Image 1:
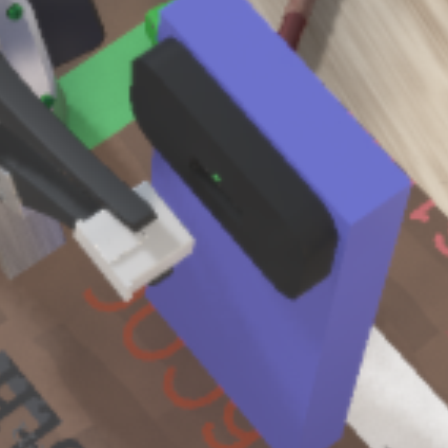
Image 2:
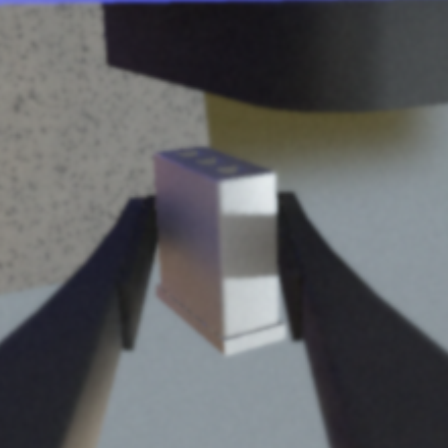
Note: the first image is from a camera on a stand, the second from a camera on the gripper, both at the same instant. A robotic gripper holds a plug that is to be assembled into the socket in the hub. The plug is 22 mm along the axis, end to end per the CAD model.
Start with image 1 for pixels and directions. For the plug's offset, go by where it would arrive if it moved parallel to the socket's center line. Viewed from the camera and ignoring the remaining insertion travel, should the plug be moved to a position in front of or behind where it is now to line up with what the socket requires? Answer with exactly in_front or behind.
in_front
